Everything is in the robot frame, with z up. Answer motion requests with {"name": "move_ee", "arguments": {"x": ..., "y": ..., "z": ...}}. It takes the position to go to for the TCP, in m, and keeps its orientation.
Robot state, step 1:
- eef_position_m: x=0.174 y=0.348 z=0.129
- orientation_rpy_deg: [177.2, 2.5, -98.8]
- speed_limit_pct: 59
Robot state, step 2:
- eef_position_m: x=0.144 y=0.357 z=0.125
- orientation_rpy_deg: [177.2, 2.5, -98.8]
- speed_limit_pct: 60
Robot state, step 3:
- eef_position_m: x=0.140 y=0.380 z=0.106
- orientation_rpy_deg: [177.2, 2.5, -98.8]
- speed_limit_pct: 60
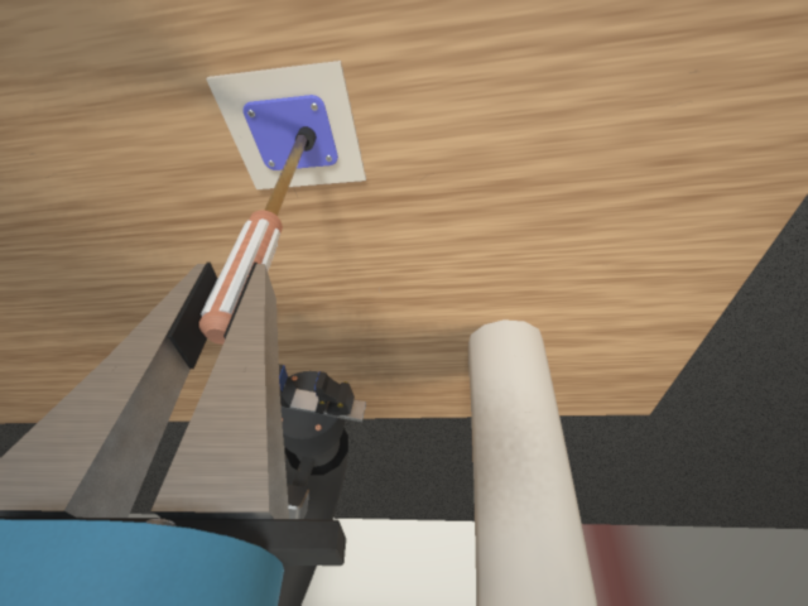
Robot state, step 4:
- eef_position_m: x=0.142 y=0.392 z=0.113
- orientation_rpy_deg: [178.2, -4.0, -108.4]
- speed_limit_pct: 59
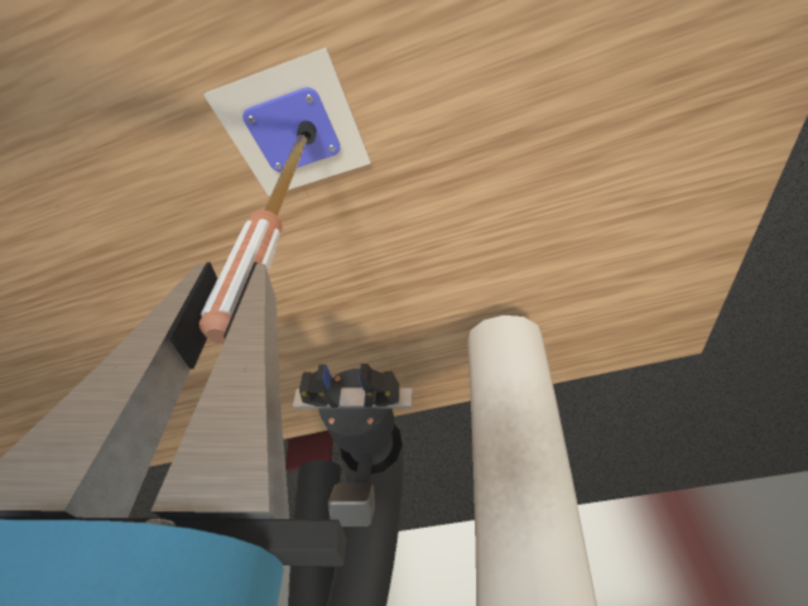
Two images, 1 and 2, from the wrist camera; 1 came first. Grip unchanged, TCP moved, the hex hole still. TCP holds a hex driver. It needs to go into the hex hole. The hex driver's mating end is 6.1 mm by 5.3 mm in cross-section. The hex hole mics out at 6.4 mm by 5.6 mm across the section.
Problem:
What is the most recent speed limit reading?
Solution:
59%
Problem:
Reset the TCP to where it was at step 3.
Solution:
{"name": "move_ee", "arguments": {"x": 0.140, "y": 0.380, "z": 0.106}}
